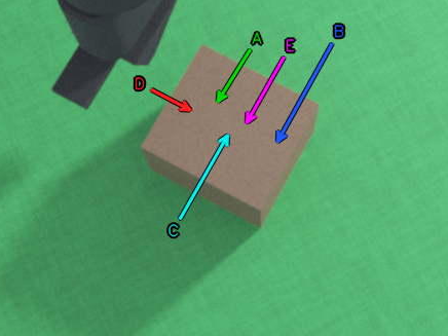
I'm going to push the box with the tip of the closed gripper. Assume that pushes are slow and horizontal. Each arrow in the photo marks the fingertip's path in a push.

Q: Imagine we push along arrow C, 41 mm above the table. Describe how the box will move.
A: It slides along with almost no turn.
